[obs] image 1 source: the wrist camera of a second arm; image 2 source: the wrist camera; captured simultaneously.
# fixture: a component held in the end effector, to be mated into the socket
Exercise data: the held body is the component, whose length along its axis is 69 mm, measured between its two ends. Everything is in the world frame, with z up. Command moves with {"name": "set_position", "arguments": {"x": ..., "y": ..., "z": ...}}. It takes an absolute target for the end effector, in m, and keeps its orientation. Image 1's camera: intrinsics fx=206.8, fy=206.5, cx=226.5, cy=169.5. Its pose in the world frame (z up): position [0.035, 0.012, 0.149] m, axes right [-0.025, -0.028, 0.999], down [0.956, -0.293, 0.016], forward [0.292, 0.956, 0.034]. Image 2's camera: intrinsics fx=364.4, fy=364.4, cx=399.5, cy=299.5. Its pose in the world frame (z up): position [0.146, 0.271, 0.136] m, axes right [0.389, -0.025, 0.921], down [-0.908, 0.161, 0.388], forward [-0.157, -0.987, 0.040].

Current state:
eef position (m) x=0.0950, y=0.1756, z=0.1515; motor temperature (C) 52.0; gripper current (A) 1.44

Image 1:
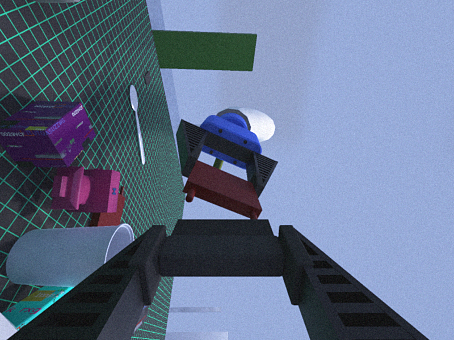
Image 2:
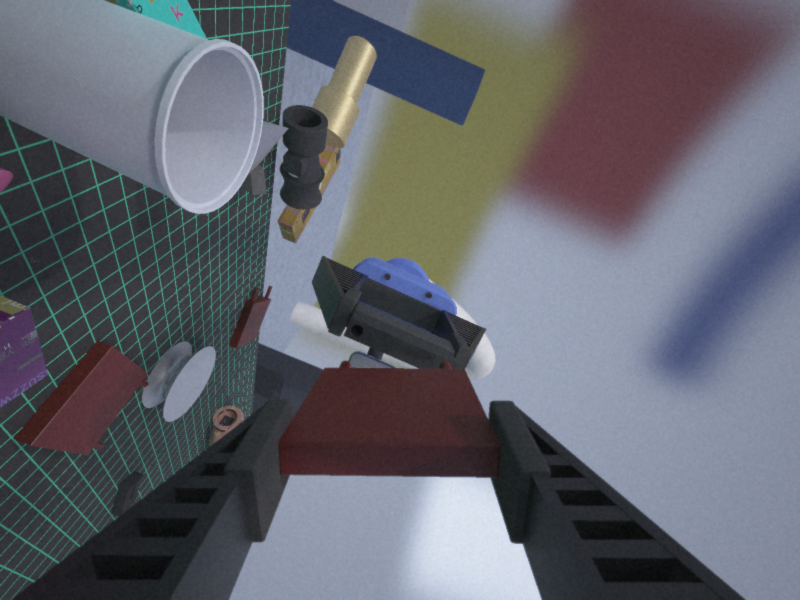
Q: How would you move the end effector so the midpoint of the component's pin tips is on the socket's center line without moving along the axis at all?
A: {"name": "set_position", "arguments": {"x": 0.1008, "y": 0.1756, "z": 0.1517}}
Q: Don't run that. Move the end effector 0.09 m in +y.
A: {"name": "set_position", "arguments": {"x": 0.0950, "y": 0.2656, "z": 0.1515}}
